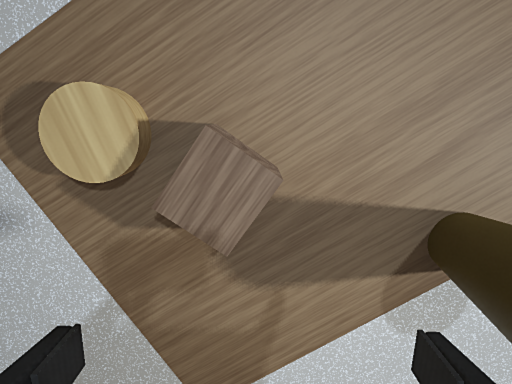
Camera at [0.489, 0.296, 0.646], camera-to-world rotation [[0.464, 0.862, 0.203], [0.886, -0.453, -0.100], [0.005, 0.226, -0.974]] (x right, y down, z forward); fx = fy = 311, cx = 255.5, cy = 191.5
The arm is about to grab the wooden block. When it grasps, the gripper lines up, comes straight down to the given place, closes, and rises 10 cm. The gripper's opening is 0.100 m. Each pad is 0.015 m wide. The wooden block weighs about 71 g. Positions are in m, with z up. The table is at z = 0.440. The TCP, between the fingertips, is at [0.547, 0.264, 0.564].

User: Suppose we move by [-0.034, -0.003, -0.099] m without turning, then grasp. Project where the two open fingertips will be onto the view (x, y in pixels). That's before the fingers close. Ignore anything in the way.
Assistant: [136, 184] and [305, 187]

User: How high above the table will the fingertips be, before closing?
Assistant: 0.025 m

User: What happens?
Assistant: It's held firmly, and lifts cleanly.
